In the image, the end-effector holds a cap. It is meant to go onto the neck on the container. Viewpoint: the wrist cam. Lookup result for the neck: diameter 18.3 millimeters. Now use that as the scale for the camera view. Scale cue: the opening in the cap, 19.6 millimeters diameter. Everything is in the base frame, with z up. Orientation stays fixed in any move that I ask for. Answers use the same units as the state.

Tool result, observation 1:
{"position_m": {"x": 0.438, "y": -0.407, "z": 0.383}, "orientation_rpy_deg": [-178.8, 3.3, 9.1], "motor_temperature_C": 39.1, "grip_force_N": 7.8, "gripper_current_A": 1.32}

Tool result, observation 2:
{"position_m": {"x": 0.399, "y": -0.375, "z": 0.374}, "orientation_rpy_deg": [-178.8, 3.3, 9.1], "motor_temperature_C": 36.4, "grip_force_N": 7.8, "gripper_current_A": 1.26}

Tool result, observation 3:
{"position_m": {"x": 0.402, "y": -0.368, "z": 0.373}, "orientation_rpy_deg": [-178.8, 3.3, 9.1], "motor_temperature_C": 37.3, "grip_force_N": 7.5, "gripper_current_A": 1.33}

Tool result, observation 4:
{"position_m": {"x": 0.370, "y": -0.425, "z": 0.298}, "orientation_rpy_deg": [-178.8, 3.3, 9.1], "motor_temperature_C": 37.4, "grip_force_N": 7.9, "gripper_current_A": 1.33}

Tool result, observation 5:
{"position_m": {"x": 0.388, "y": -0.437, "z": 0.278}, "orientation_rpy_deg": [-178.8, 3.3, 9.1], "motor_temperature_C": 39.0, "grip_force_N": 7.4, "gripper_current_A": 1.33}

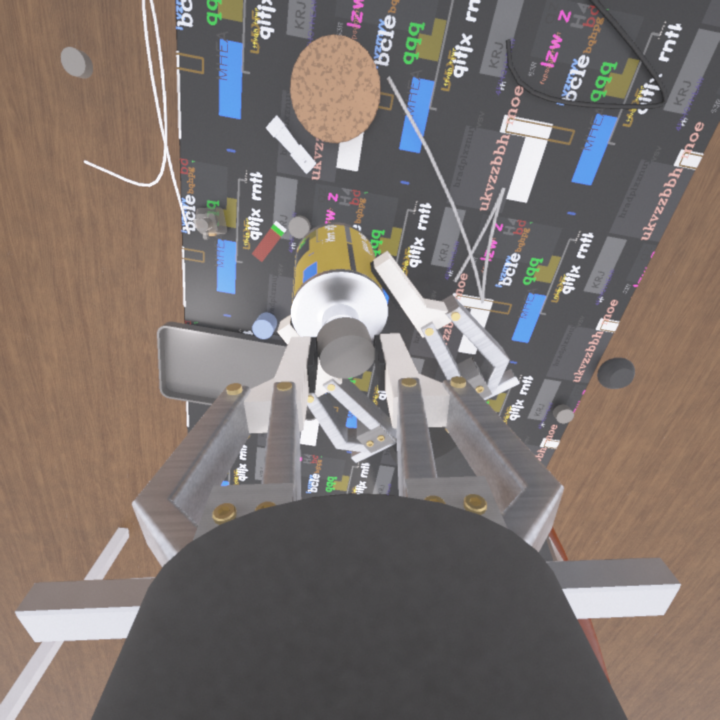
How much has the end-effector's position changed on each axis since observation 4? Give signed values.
{"x": 0.018, "y": -0.012, "z": -0.020}
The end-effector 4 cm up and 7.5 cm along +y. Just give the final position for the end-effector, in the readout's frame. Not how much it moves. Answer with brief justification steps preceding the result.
Now at {"x": 0.388, "y": -0.437, "z": 0.278}
Move by {"x": 0.000, "y": 0.075, "z": 0.040}
x: 0.388 + 0.000 = 0.388
y: -0.437 + 0.075 = -0.362
z: 0.278 + 0.040 = 0.318
Final answer: {"x": 0.388, "y": -0.362, "z": 0.318}
